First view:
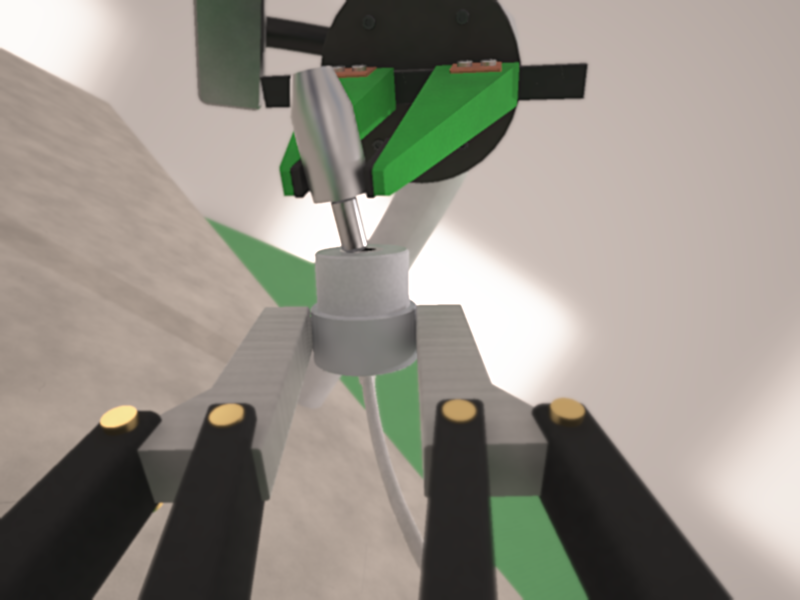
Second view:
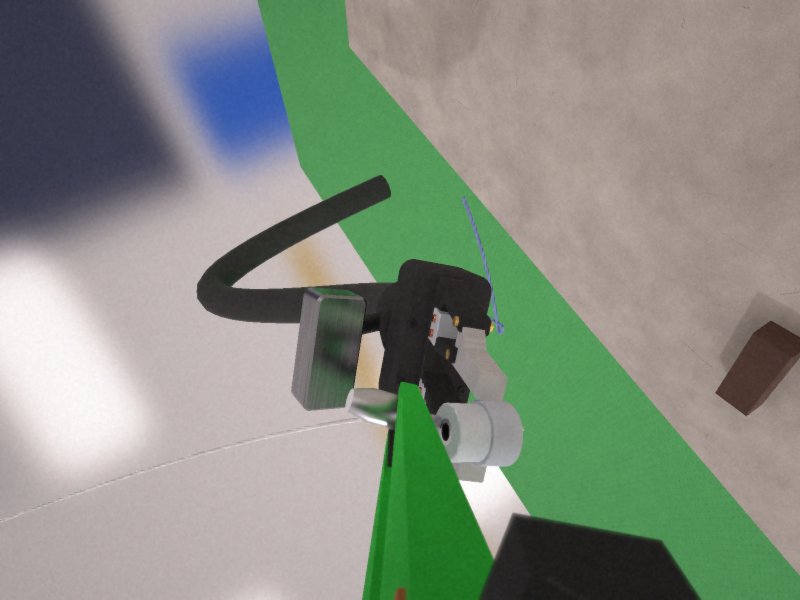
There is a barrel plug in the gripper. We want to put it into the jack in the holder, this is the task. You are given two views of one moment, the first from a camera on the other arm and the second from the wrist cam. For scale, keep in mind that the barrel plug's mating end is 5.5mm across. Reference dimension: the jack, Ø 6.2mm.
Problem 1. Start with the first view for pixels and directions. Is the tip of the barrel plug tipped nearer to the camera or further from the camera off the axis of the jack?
further

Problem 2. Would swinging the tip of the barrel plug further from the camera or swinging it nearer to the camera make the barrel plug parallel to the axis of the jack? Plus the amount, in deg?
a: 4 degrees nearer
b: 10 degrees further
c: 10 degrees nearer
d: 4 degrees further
a

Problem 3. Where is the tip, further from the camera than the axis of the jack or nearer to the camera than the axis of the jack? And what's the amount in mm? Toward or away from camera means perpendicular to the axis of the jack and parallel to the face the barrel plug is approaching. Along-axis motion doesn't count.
nearer, 4 mm

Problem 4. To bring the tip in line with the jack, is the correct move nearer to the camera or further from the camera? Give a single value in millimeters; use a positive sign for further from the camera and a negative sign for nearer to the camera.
4

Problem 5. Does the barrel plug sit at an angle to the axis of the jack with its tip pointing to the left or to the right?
right

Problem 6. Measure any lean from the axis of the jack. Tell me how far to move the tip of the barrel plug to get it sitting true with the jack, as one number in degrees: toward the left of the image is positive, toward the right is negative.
11°
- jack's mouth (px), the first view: (361, 249)
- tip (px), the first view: (355, 250)
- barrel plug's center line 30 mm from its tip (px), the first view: (317, 95)
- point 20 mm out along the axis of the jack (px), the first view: (357, 151)
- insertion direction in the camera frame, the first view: [0.02, 0.97, 0.22]
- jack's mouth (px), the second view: (445, 431)
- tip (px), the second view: (439, 424)
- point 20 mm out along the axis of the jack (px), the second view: (391, 430)
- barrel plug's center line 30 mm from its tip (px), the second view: (361, 402)
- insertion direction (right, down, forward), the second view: [0.92, 0.12, 0.36]
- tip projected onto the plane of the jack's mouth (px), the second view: (441, 424)
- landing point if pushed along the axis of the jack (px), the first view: (356, 252)
